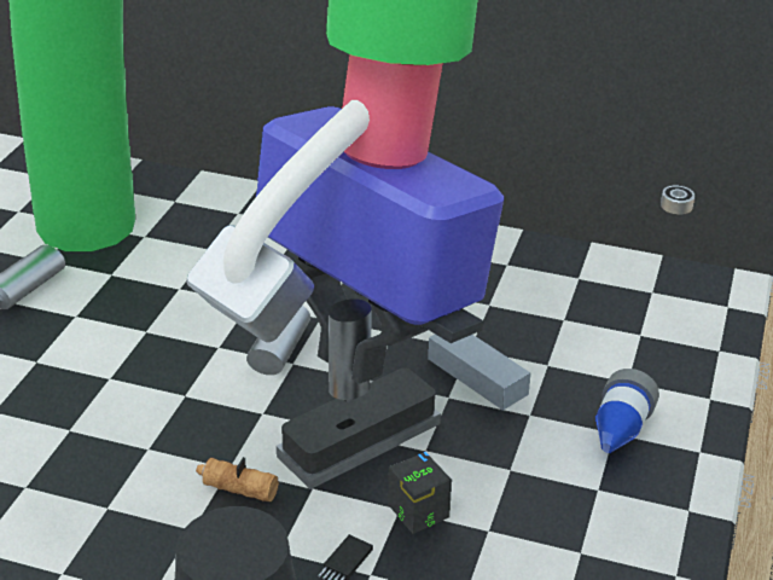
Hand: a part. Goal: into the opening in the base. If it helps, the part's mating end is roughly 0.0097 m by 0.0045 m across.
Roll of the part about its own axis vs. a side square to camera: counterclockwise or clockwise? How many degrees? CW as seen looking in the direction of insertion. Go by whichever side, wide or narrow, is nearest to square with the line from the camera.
31° counterclockwise
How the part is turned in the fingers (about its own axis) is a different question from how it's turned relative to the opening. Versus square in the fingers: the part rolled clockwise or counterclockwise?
clockwise
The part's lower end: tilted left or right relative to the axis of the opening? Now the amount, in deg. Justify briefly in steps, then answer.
Lower end at (349, 399)
50 mm back along its center line: (349, 319)
If it were straight, that would be at (349, 319)
The difference has a component of 0.0 px left
At about 2.08 px/mm, that's 0.0 / 2.08 = 0.0 mm
Its back end leans asin(0.0 / 50) = 0° that way
Answer: 0°
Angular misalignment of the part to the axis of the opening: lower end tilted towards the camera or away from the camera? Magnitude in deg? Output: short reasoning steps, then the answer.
If it were straight, the part would be seen about 50° from end-on
It's seen about 50° from end-on
Its back end leans 50 - 50 = 0°
Answer: 0°
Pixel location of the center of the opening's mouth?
(345, 423)
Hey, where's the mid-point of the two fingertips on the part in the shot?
(349, 368)
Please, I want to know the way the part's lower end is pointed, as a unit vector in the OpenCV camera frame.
[-0.02, 0.82, 0.58]
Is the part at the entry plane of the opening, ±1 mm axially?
no
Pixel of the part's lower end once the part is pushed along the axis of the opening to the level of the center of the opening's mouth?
(349, 424)
